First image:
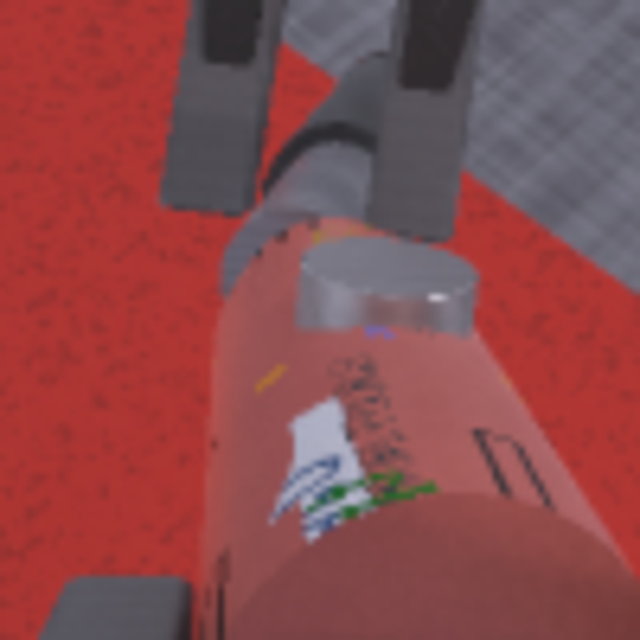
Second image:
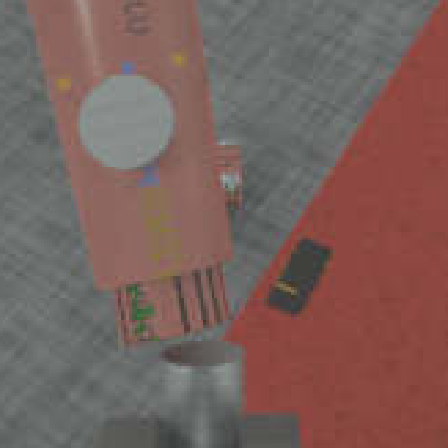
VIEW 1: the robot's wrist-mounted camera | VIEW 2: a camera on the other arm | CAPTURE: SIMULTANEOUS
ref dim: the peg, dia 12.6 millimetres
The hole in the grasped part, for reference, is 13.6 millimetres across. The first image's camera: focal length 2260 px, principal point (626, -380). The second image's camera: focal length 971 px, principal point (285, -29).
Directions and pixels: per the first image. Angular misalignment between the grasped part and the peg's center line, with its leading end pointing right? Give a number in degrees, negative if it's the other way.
-11

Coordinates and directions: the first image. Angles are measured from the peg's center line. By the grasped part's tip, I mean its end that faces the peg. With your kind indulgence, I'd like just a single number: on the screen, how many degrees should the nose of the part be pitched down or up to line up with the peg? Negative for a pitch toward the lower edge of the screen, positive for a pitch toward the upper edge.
-9°

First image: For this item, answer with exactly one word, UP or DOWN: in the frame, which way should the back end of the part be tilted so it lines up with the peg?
UP

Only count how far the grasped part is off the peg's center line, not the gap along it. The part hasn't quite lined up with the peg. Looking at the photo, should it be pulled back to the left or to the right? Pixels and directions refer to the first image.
It should be pulled back to the left.

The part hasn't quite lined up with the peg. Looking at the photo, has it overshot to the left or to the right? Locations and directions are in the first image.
It has overshot to the right.

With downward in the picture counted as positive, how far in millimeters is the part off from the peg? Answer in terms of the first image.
+2.4 mm

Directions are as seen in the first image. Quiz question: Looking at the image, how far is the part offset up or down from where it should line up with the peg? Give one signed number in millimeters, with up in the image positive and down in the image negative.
-2.4 mm
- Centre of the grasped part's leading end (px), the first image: (327, 309)
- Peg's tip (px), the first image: (288, 277)
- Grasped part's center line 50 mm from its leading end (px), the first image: (395, 567)
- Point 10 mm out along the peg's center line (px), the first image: (276, 298)
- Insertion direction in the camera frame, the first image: [-0.04, 0.11, 0.99]
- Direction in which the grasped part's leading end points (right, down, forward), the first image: [-0.22, -0.06, 0.97]
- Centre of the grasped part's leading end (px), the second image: (176, 330)
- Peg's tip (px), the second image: (203, 353)
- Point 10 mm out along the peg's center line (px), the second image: (202, 285)
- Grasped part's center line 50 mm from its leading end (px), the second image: (116, 15)
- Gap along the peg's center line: 3.0 mm
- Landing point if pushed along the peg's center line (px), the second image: (176, 349)
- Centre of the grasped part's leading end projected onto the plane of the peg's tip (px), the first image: (330, 303)

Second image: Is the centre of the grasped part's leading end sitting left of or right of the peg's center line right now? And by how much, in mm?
Left, 4.0 mm

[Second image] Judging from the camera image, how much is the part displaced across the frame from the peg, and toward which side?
4.0 mm toward the left
